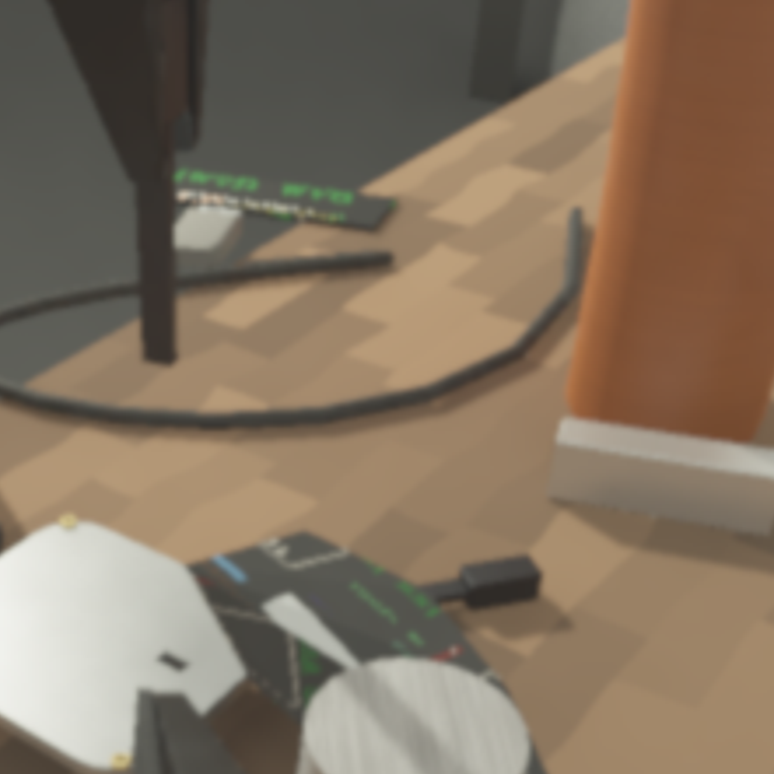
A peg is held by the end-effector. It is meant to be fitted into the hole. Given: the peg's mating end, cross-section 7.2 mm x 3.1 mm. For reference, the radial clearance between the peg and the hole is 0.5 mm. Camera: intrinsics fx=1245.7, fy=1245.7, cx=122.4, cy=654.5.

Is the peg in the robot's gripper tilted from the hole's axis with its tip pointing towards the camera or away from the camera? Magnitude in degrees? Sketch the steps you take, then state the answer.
If it were straight, the peg would be seen about 62° from end-on
It's seen about 61° from end-on
Its upper end leans 62 - 61 = 1° towards the camera, so its tip points away from the camera
Answer: 1 degree away
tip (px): [159, 361]
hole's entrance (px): [173, 661]
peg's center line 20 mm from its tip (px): [157, 274]
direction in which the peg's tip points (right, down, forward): [0.05, 0.73, 0.68]
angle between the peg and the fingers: 9 degrees
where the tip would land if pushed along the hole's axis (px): [170, 660]
